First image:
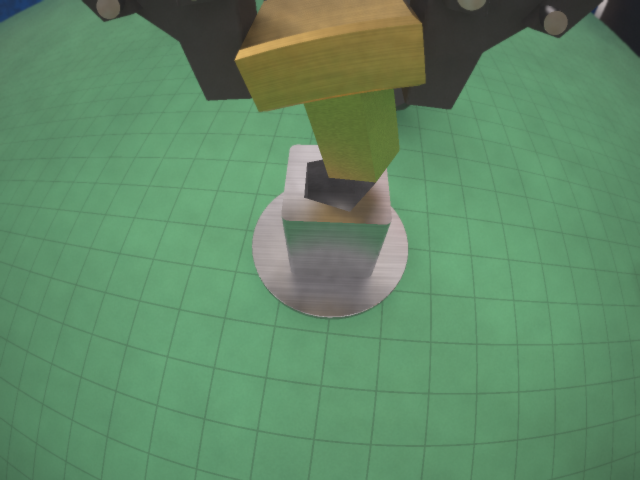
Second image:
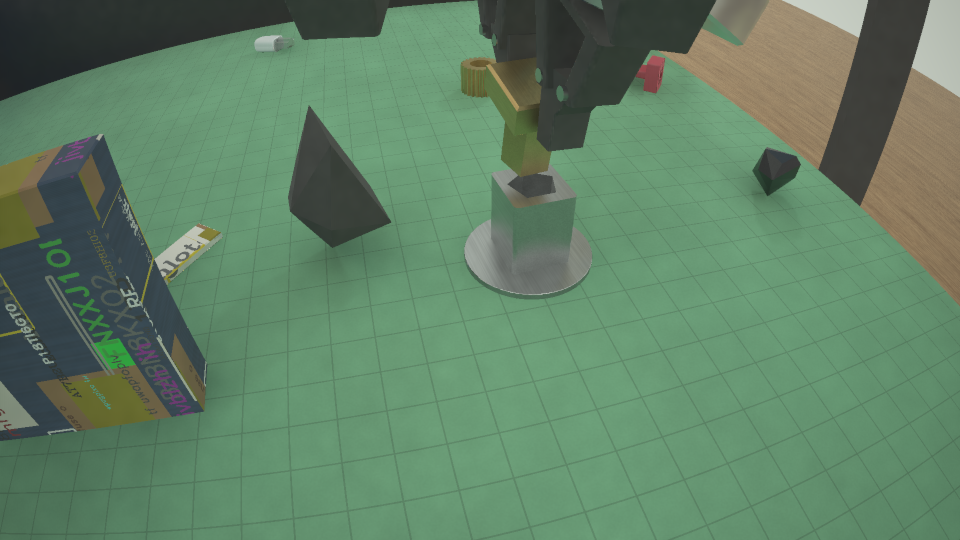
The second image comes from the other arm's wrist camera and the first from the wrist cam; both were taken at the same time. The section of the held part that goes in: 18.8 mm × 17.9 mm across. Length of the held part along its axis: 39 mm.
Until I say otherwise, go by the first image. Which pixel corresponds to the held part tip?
[360, 155]
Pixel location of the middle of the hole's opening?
[337, 180]
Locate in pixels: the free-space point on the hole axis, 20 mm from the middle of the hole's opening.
[341, 122]
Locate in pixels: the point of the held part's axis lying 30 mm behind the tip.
[334, 47]
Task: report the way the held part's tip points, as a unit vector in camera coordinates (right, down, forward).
[0.24, 0.51, 0.83]
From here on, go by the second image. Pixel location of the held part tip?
[525, 160]
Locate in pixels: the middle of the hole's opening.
[533, 184]
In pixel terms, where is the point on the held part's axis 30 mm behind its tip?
[535, 99]
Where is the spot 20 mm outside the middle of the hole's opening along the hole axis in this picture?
[535, 139]
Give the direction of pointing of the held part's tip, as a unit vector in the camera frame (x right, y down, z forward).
[-0.05, 0.57, 0.82]
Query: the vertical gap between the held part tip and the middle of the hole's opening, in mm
8.3 mm
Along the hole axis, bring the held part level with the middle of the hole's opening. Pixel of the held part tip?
[524, 178]
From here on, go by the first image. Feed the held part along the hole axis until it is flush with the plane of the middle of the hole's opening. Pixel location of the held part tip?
[356, 177]
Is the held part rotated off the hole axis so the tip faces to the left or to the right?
right
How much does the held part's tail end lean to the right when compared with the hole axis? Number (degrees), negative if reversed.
-14
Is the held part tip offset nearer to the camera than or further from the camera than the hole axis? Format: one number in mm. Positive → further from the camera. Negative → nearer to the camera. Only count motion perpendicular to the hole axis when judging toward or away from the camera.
1.9
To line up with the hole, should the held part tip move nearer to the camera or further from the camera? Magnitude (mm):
nearer, 1.9 mm
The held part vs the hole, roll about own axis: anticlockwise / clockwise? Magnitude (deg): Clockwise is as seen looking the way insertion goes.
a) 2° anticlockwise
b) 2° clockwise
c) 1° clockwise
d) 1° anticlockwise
a
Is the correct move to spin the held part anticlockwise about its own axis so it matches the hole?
no
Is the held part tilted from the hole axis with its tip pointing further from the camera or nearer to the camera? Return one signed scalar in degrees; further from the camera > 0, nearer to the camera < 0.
0
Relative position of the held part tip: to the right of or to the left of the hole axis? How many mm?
right, 5.1 mm
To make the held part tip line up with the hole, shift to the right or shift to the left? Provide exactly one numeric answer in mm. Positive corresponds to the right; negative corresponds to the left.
-5.1
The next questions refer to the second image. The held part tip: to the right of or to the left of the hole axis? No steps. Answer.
left
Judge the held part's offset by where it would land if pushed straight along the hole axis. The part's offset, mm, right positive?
-3.5 mm
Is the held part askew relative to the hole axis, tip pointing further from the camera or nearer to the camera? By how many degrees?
further, 14°
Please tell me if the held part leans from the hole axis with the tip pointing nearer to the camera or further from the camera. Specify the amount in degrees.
further, 14°
